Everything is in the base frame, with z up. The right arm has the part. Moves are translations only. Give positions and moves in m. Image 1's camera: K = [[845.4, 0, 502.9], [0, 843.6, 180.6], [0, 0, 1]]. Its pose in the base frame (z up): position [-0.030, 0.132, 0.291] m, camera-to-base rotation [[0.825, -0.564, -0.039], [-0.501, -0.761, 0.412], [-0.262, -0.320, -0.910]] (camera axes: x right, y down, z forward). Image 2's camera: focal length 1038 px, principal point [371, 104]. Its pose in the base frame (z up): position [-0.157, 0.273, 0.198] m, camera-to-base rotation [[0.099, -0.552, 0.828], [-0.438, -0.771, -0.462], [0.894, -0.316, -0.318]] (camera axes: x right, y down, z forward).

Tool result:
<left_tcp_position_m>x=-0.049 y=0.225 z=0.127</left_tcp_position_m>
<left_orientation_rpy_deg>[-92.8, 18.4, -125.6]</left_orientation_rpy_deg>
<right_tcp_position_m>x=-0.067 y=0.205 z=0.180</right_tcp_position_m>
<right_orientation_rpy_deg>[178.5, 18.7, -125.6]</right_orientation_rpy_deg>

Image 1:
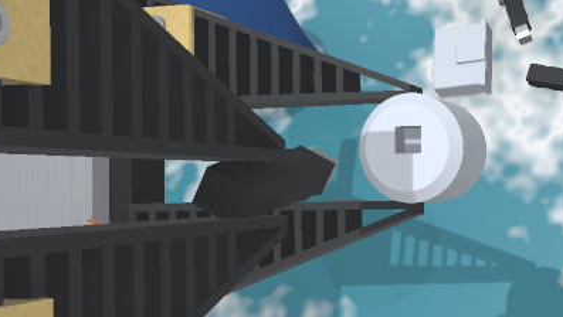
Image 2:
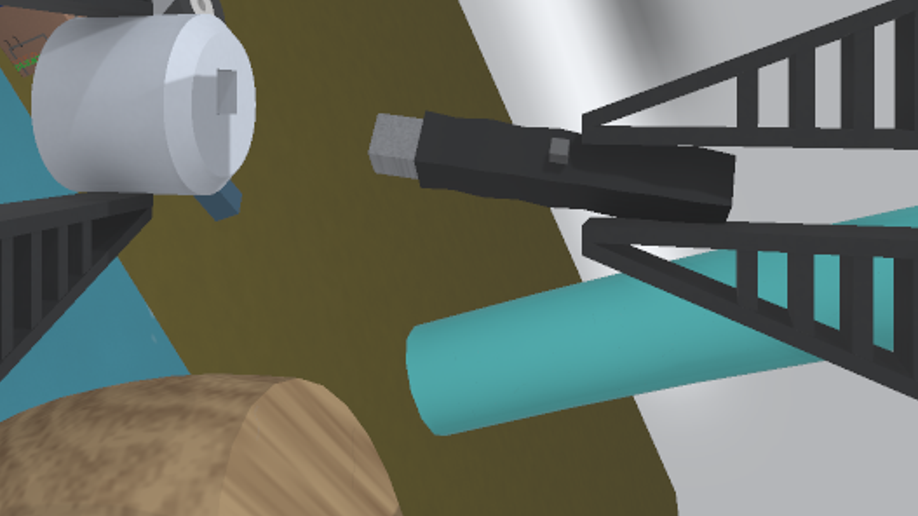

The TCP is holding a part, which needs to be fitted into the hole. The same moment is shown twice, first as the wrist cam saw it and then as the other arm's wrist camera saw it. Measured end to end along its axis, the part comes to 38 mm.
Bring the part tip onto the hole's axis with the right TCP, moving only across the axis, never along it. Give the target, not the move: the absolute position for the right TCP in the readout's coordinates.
x=-0.057 y=0.205 z=0.182
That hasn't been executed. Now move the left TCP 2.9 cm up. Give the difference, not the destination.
x=0.000 y=0.000 z=0.029
